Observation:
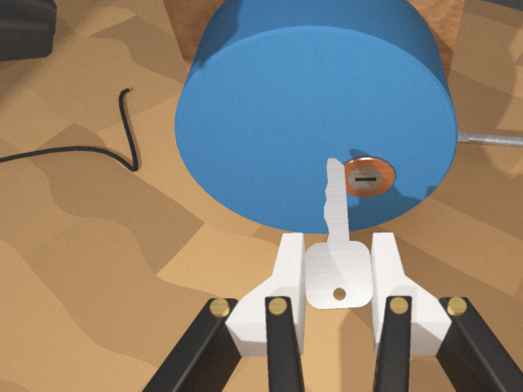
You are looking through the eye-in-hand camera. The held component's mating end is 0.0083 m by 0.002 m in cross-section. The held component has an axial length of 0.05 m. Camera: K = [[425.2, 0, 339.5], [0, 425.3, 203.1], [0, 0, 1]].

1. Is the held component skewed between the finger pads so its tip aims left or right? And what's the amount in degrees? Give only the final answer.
3 degrees left
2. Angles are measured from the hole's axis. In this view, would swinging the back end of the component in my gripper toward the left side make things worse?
No
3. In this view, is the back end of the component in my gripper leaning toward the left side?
No
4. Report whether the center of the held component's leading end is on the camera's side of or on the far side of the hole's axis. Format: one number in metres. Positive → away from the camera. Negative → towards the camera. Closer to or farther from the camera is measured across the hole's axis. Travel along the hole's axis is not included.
-0.0243
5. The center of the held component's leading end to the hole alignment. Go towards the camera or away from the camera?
Away
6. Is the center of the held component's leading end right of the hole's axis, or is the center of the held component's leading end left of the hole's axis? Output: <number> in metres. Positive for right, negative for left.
-0.0125
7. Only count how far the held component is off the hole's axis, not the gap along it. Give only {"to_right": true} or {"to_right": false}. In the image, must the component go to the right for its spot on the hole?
{"to_right": true}
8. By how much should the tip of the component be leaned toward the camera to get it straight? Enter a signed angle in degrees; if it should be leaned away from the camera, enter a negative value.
-19°
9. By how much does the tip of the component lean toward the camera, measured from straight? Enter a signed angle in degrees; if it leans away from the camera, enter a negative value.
19°
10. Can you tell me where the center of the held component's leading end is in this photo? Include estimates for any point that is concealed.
(331, 159)
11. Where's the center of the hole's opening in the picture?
(365, 179)
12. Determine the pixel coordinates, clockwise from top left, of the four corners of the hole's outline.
(355, 177), (376, 177), (376, 180), (355, 181)
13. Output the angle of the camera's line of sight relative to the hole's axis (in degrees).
48
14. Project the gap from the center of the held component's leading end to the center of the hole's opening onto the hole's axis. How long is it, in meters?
0.0119 m
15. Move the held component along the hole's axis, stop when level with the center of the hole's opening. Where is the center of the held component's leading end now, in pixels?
(331, 135)
